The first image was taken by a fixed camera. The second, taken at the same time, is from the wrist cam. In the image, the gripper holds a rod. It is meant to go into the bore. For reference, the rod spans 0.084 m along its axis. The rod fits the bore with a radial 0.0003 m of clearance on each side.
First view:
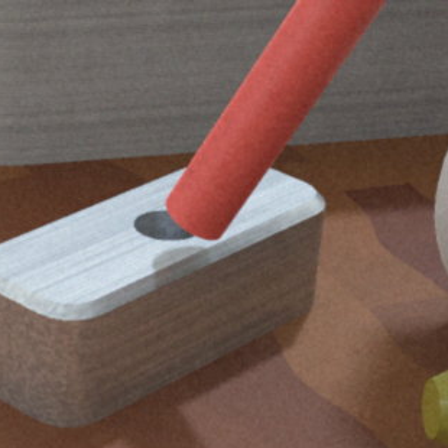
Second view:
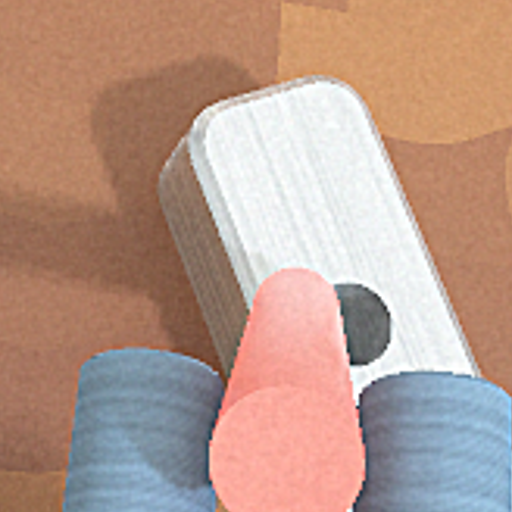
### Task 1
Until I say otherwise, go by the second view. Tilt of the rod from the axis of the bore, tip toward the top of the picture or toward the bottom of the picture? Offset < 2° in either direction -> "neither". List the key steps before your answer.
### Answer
Tip at (295, 309)
50 mm back along its center line: (291, 378)
If it were straight, that would be at (459, 186)
The difference has a component of 182.9 px toward the bottom of the picture
At about 10.53 px/mm, that's 182.9 / 10.53 = 17.4 mm
Its tail end leans asin(17.4 / 50) = 20° that way, so its tip points toward the top of the picture
Answer: up
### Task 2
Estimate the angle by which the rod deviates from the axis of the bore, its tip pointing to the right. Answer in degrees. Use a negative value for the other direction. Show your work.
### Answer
Tip at (295, 309)
50 mm back along its center line: (291, 378)
If it were straight, that would be at (459, 186)
The difference has a component of 158.2 px to the left
At about 10.39 px/mm, that's 158.2 / 10.39 = 15.2 mm
Its tail end leans asin(15.2 / 50) = 18° that way, so its tip points to the right
Answer: 18
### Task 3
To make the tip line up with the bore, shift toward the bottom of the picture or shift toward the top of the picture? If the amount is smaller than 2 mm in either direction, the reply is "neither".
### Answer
neither
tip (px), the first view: (194, 217)
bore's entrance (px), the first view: (167, 225)
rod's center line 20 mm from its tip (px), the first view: (261, 118)
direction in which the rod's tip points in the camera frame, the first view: [-0.49, 0.63, 0.60]
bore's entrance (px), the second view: (350, 324)
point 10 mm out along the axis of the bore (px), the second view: (378, 306)
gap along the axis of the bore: 5.6 mm
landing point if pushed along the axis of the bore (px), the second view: (282, 319)
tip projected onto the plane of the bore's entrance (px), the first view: (192, 249)
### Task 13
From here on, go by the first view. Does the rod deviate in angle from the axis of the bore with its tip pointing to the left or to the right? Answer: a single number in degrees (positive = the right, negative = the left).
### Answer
-27
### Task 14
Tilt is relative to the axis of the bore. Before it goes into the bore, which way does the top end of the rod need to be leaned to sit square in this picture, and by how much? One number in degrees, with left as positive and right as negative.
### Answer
27°
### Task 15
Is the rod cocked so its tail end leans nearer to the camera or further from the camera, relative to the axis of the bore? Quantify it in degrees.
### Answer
6° nearer
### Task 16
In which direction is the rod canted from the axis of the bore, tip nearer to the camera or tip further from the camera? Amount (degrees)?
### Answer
6° further
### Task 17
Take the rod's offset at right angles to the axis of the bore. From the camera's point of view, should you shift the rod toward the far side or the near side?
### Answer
The far side
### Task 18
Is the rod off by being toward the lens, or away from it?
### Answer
Toward the lens, 8.1 mm.
